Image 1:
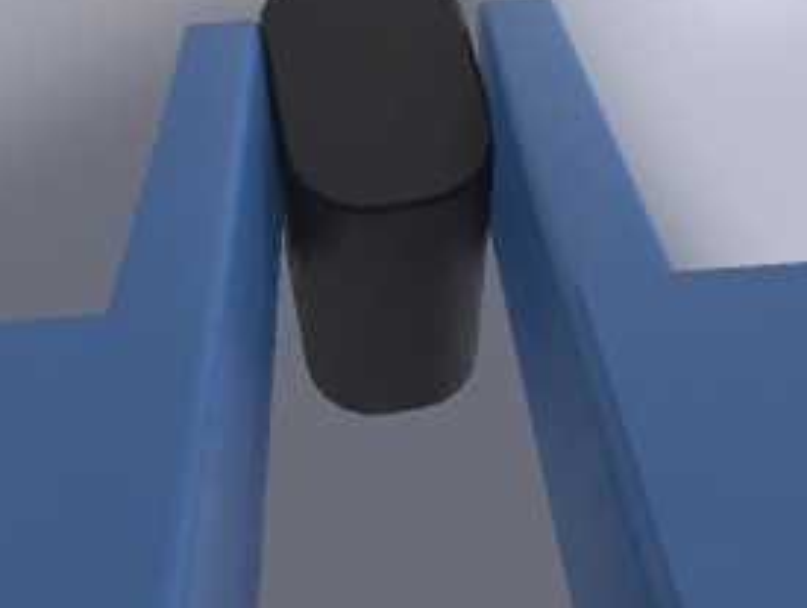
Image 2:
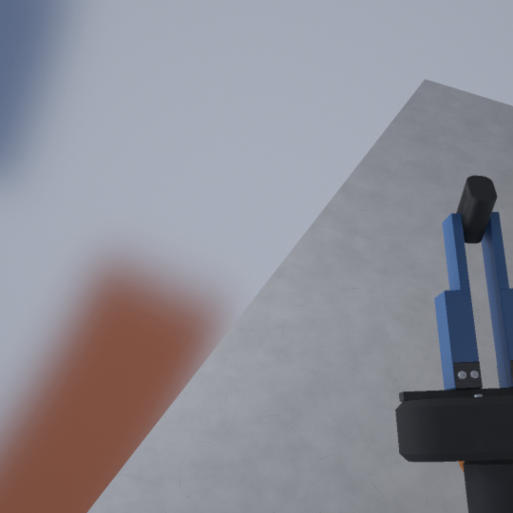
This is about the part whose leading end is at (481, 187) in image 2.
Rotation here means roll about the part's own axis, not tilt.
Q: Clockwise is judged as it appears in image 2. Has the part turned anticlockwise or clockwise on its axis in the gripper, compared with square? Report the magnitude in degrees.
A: clockwise, 7°
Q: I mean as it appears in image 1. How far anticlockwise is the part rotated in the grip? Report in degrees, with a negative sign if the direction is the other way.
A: 7
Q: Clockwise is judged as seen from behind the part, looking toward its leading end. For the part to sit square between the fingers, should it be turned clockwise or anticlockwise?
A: clockwise
